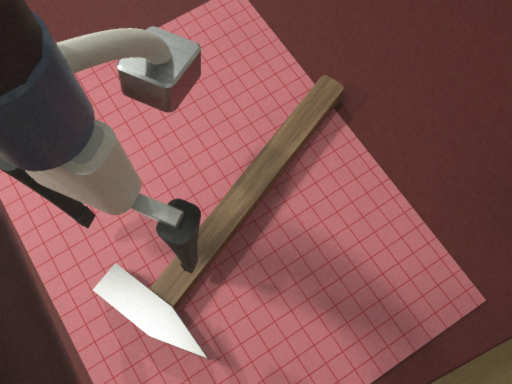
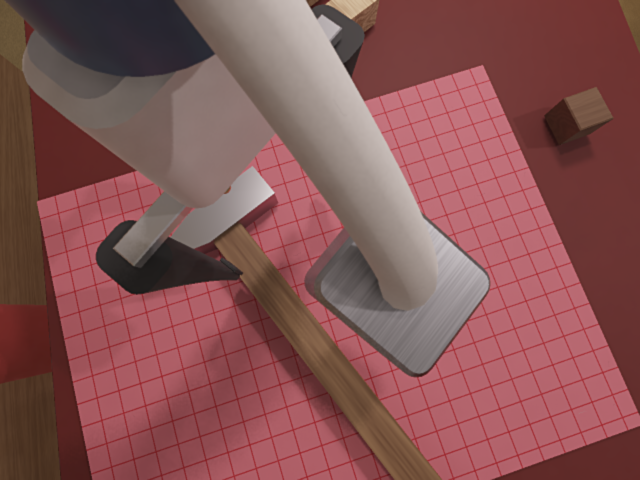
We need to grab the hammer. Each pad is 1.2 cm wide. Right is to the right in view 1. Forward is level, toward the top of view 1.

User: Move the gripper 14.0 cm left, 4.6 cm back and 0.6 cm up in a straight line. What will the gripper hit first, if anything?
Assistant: Nothing
